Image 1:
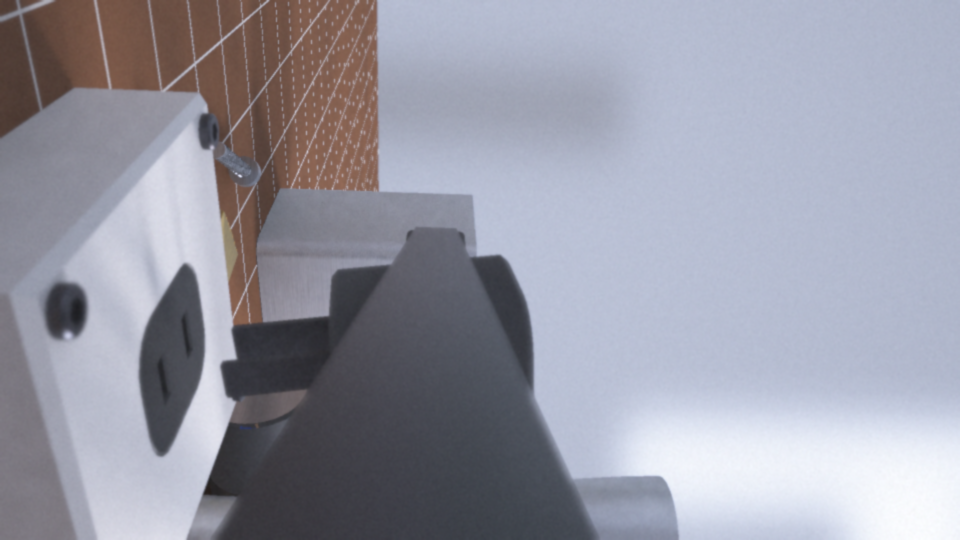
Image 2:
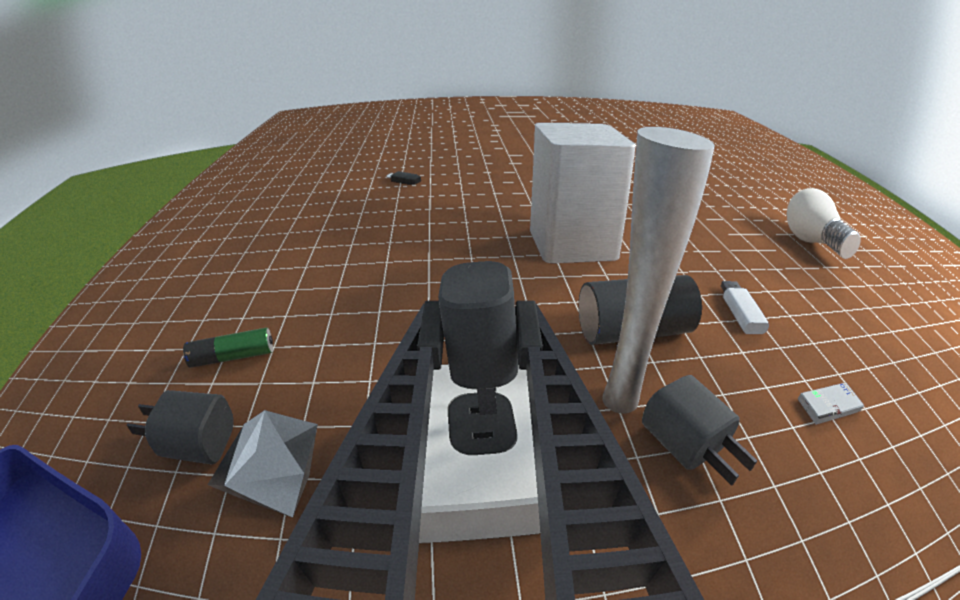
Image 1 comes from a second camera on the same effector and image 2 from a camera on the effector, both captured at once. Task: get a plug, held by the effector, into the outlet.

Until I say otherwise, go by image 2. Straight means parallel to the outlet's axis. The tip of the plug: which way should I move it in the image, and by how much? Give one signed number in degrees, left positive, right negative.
5°

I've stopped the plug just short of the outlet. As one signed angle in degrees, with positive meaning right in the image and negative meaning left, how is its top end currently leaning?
-5°

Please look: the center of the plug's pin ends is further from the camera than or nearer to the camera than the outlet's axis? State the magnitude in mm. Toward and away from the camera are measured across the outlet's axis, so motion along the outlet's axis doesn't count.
further, 3 mm

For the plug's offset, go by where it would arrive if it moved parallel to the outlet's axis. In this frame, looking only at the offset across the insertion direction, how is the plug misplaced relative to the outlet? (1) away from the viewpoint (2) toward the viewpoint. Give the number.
1

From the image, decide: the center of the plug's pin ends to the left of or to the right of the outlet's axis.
right

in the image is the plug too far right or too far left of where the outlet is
too far right

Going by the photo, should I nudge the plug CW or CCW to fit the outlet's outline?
Nudge it 6° CCW.

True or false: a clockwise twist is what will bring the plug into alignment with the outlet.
False
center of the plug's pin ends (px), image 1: (228, 360)
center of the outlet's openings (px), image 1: (176, 355)
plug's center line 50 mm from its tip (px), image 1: (514, 330)
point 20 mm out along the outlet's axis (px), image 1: (297, 358)
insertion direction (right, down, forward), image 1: [-1.00, -0.03, -0.06]
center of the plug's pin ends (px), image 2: (488, 402)
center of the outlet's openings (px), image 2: (481, 421)
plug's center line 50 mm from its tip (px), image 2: (475, 282)
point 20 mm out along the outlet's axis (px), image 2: (481, 384)
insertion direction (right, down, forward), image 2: [0.00, 0.82, 0.57]
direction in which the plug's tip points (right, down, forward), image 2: [0.09, 0.87, 0.48]
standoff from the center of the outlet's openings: 8 mm
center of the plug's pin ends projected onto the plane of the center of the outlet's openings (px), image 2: (488, 415)
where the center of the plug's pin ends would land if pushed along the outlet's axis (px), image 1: (183, 359)

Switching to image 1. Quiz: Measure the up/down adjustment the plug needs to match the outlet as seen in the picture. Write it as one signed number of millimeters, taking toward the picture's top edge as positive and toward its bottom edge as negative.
+1 mm

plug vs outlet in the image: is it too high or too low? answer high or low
low
